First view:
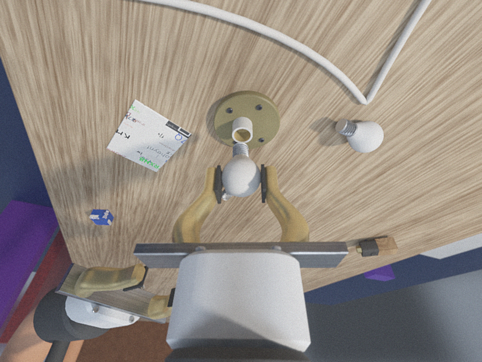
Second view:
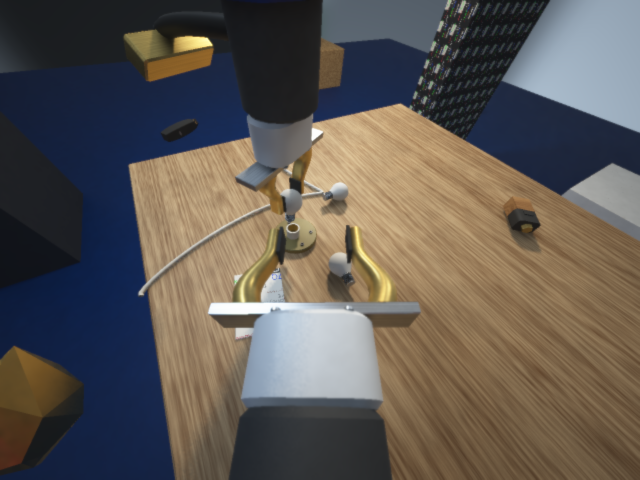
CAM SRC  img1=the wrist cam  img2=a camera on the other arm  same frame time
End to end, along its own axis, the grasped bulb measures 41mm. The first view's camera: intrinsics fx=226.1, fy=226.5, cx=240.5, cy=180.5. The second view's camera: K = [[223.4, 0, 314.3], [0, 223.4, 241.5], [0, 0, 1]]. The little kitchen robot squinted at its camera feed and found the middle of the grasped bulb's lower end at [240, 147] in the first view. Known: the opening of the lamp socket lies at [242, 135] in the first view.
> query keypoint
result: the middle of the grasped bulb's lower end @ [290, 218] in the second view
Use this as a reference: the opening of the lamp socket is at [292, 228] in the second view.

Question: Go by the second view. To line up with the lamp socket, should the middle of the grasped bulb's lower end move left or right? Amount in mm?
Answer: 2.9 mm right
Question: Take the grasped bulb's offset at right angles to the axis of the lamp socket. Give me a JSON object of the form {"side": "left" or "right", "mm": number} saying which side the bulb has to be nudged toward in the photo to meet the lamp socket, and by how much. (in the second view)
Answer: {"side": "right", "mm": 2.9}
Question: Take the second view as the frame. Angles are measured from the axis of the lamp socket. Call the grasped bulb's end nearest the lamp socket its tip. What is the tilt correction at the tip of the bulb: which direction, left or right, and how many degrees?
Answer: Right, 2.9°
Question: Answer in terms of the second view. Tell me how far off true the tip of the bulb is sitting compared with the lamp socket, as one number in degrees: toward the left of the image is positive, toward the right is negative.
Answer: 2.9°
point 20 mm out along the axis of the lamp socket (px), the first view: [242, 153]
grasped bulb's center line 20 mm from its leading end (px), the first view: [241, 168]
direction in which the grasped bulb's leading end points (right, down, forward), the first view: [-0.02, -0.81, 0.59]
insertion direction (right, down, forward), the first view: [0.01, -0.79, 0.62]
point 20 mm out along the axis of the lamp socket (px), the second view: [292, 217]
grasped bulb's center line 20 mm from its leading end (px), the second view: [290, 206]
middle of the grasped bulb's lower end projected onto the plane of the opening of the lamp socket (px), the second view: [290, 227]
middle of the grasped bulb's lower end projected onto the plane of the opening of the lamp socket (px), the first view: [240, 132]
